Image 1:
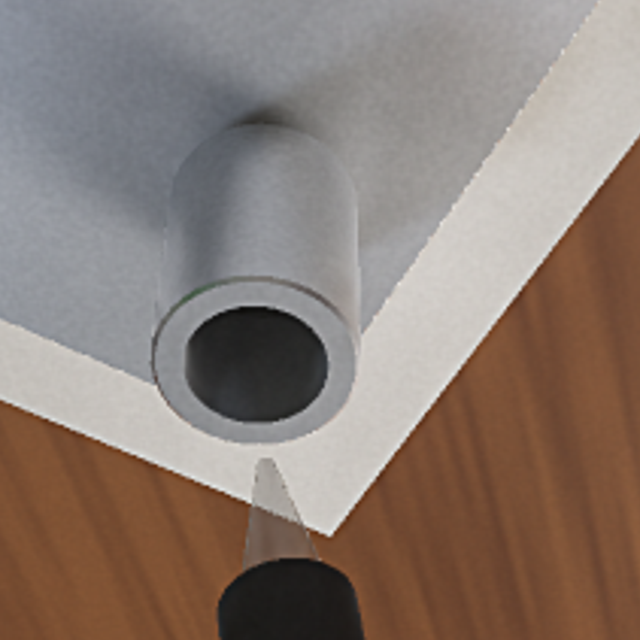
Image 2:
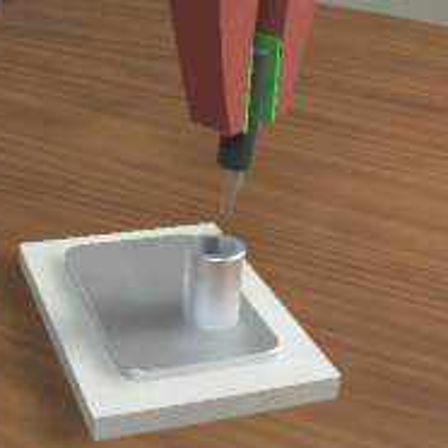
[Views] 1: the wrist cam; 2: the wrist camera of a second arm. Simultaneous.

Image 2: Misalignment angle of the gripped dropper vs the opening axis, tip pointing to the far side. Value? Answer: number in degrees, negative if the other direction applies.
-6

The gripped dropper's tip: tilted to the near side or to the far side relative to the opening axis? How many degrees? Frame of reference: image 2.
near side, 6°

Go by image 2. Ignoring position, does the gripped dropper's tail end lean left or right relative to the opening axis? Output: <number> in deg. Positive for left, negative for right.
-4

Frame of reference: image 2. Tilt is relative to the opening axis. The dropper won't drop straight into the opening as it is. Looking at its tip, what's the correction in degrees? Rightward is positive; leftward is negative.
+4°

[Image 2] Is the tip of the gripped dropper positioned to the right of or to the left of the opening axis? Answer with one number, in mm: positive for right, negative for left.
2

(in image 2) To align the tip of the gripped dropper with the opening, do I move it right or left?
left

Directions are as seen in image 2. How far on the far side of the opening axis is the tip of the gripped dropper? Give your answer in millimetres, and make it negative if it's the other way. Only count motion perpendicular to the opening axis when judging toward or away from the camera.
0
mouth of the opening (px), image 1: [255, 366]
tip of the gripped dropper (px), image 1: [266, 464]
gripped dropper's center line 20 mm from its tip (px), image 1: [290, 629]
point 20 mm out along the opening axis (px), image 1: [248, 514]
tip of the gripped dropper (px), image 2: [225, 216]
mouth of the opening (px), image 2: [215, 245]
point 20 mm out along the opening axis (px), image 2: [220, 189]
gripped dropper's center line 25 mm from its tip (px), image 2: [237, 141]
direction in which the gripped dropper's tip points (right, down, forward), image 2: [-0.11, 0.92, 0.37]
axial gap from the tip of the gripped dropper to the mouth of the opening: 11 mm
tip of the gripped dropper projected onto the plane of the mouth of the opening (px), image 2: [223, 247]
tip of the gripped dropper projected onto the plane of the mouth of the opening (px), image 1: [269, 385]
